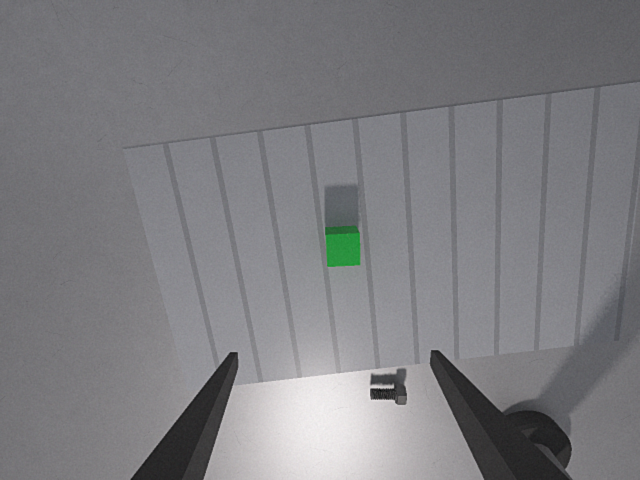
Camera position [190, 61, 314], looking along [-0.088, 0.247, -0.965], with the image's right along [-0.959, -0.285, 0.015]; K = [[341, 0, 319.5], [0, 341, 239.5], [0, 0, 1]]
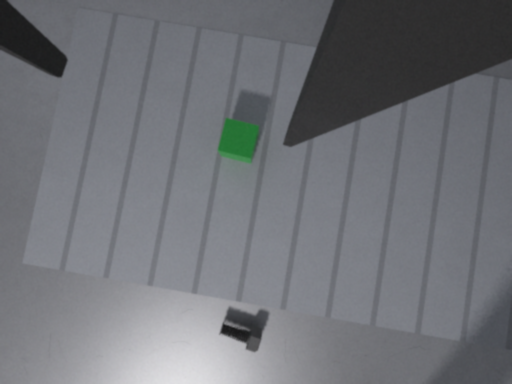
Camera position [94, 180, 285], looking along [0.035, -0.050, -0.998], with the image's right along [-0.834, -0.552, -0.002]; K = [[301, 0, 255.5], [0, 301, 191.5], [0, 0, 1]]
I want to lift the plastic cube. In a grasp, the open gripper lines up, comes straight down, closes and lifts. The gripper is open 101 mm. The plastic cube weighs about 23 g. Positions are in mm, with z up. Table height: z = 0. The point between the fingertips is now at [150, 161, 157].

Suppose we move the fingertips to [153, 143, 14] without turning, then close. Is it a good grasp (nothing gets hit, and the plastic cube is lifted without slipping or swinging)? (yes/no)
yes

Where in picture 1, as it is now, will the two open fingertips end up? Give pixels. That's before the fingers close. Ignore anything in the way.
[273, 248] and [383, 247]

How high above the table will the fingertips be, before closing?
14 mm

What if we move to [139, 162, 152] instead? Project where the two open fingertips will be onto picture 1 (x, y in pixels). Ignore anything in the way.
[259, 360] and [444, 358]

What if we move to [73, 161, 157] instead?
[376, 392] and [560, 390]

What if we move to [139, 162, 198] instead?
[241, 425] and [485, 422]

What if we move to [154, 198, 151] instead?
[217, 405] and [395, 403]

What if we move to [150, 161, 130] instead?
[248, 331] and [415, 330]

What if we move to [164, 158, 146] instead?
[217, 336] and [401, 334]

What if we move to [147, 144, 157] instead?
[251, 332] and [447, 330]

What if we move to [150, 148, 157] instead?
[243, 338] and [438, 337]
